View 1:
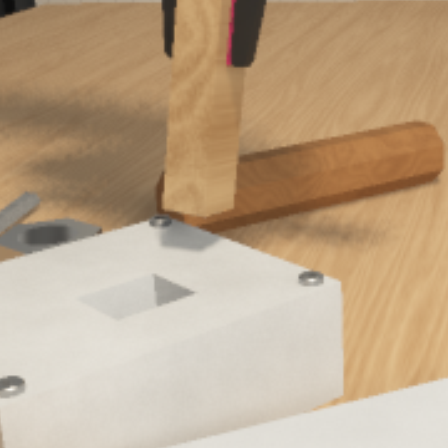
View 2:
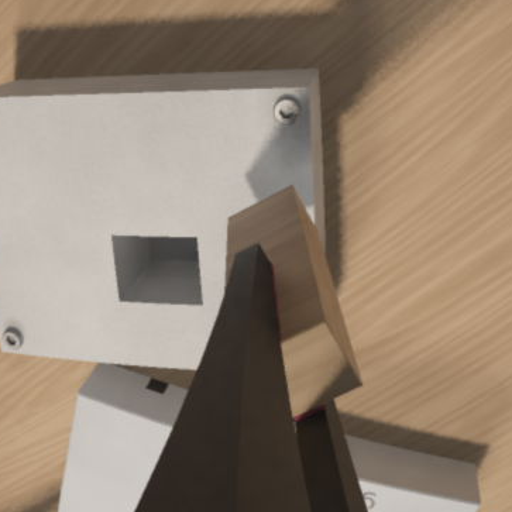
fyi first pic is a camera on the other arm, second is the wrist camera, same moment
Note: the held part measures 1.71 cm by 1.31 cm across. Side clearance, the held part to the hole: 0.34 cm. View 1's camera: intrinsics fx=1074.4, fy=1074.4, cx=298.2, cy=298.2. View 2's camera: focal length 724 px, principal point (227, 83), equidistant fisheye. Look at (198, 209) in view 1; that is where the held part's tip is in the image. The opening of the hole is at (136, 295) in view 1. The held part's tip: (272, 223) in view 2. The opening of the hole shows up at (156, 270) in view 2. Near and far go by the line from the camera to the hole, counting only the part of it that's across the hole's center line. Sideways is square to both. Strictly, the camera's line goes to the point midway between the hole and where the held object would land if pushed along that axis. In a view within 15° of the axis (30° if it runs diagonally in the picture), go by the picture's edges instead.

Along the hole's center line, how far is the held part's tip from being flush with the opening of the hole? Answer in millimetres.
11.0 mm
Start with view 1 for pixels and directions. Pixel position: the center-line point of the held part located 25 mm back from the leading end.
(205, 119)
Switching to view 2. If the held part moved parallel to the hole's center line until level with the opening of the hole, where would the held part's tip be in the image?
(278, 208)
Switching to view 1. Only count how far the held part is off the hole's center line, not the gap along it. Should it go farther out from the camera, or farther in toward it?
Farther in toward the camera, 33.2 mm.
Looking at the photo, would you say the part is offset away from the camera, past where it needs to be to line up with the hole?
Yes
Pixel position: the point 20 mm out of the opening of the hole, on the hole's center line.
(128, 220)
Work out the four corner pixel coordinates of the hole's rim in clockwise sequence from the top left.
(74, 298), (153, 273), (197, 293), (117, 320)
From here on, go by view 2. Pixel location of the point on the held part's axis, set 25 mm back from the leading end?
(278, 265)
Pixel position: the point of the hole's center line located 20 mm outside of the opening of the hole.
(133, 303)
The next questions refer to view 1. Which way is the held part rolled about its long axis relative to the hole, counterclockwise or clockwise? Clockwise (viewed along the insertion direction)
counterclockwise
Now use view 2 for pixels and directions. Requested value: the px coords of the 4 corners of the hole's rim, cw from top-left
(111, 235), (197, 237), (203, 305), (119, 301)
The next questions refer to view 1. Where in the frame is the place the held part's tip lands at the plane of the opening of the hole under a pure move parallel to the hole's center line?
(201, 246)
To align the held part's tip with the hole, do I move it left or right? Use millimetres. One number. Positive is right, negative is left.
-18.3
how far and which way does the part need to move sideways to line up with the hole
18.3 mm left
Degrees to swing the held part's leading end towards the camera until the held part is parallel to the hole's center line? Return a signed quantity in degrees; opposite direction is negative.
-5.7
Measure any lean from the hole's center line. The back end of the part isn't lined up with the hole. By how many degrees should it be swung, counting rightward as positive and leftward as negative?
-8.6°
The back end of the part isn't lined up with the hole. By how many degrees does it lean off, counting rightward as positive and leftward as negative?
+8.6°
